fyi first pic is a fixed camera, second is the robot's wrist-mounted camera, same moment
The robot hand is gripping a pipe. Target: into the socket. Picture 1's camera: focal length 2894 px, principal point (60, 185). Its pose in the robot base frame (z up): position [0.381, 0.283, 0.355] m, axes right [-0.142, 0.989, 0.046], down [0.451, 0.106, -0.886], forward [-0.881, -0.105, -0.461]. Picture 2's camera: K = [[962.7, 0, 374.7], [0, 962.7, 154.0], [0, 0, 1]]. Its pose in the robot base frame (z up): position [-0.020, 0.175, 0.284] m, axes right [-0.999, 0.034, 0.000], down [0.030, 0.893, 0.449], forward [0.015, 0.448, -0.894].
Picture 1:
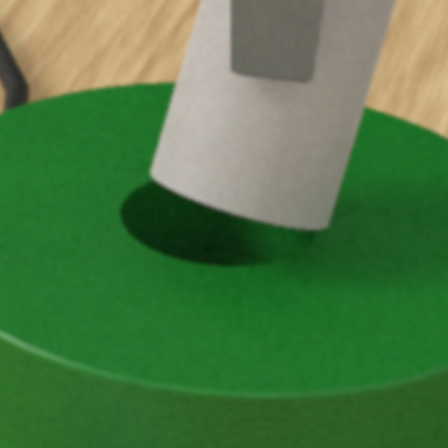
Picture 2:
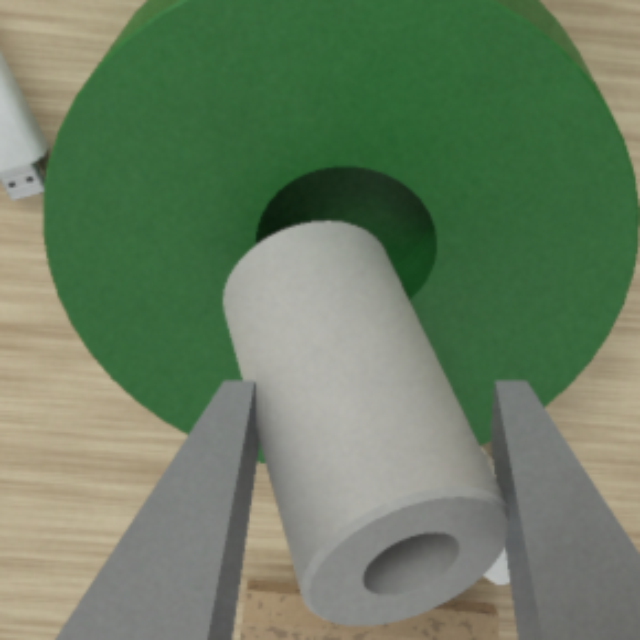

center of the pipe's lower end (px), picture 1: (239, 198)
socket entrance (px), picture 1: (218, 218)
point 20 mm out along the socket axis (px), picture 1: (228, 100)
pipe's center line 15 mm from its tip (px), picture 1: (267, 103)
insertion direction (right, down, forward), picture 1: [-0.05, 0.89, 0.46]
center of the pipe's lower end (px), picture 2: (308, 287)
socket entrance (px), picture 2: (346, 246)
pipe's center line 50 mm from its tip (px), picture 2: (411, 564)
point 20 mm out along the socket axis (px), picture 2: (342, 318)
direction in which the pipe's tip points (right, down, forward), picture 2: [-0.31, -0.58, 0.76]
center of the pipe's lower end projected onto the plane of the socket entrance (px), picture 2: (310, 263)
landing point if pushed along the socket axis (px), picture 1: (235, 239)
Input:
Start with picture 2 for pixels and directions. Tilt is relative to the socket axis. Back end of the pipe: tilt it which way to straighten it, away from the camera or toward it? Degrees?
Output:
Toward the camera, 9°
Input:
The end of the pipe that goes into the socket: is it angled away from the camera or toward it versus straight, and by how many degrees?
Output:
Toward the camera, 9°
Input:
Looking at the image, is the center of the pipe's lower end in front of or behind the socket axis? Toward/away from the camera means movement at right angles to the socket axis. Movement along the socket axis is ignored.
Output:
behind
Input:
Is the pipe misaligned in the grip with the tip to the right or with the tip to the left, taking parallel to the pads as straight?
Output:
left
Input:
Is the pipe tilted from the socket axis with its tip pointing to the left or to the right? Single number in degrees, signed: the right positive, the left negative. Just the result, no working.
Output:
-19
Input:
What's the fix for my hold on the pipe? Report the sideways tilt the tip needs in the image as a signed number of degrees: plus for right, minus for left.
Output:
19°
